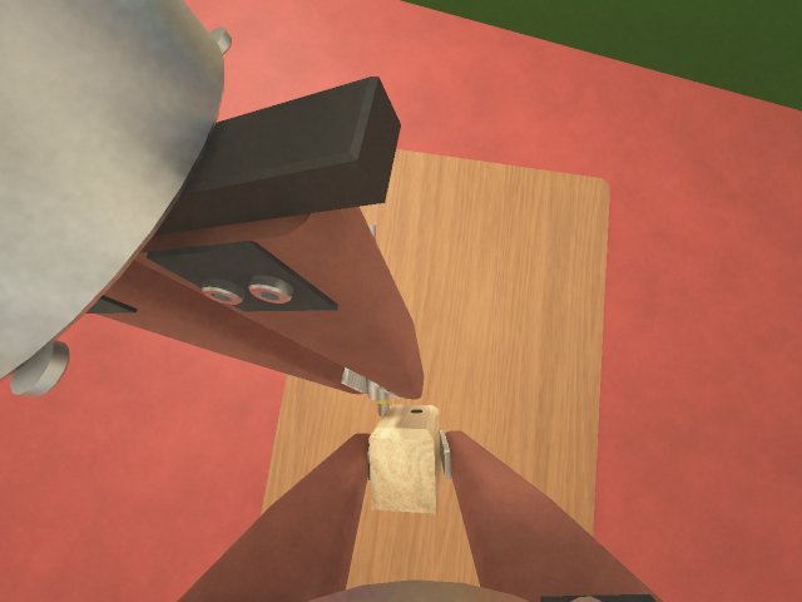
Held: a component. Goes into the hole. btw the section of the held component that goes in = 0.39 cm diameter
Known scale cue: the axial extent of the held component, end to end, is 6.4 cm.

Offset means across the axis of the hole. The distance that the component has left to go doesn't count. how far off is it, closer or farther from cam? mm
closer, 3.2 mm
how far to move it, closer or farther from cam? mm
farther, 3.2 mm
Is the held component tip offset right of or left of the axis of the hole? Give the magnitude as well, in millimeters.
left, 11.5 mm
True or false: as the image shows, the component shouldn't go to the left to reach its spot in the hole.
True
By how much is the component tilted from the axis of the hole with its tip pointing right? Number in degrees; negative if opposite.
3
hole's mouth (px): (416, 411)
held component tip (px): (384, 414)
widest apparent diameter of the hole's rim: 13 px
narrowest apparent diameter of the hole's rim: 4 px
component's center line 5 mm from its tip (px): (382, 400)
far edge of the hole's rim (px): (416, 409)
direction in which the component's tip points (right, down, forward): [0.09, 0.98, 0.16]
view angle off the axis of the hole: 72°
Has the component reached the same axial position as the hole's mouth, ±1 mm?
yes
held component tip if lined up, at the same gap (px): (416, 410)
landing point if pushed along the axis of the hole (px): (384, 415)
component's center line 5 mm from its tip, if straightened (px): (383, 399)
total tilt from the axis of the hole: 8°
